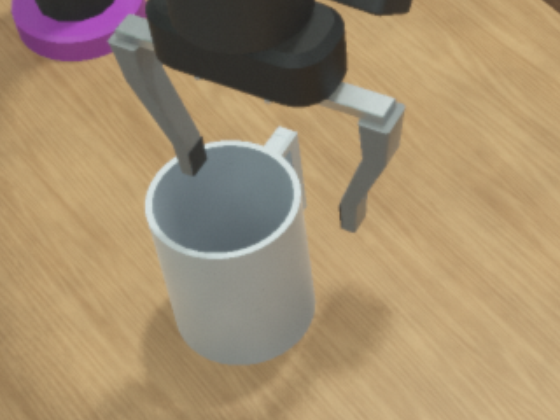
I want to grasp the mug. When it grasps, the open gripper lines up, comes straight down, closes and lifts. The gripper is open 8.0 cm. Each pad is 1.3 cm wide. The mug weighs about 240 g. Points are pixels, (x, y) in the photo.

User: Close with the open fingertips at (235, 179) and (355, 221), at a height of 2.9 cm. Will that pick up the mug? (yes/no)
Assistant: yes
